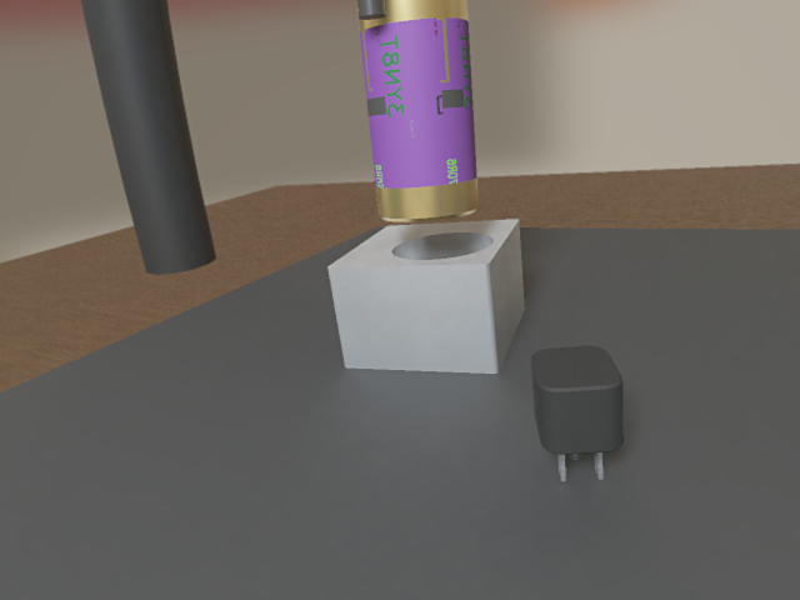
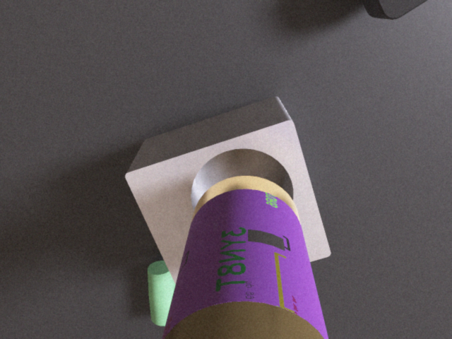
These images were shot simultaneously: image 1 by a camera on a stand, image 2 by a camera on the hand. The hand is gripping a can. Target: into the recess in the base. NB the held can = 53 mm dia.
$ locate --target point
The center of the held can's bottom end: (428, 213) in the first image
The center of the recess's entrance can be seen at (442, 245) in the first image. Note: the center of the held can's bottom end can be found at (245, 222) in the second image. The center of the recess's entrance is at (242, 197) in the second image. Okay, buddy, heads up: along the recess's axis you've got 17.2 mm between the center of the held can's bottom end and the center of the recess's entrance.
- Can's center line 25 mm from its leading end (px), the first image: (424, 165)
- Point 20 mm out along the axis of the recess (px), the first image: (438, 208)
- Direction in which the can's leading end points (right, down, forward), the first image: [0.09, 0.96, 0.28]
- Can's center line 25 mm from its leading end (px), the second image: (245, 250)
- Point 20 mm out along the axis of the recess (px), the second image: (244, 214)
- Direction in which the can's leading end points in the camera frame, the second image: [0.04, -0.38, 0.92]
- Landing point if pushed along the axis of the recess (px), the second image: (243, 207)
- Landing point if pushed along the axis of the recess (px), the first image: (432, 245)
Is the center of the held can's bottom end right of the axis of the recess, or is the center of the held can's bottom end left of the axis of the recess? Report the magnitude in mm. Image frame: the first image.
Left, 5.4 mm
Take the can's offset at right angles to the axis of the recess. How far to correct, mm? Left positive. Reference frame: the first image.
-5.4 mm
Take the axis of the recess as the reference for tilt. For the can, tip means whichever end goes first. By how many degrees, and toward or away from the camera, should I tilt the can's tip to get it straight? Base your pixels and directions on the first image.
3 degrees, away from the camera.
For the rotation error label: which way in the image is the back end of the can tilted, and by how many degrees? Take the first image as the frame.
Right, 2°
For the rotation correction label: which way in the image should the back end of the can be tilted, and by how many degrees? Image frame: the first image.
Left, 2°
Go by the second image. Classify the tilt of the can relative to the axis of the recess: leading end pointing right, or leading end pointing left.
Right
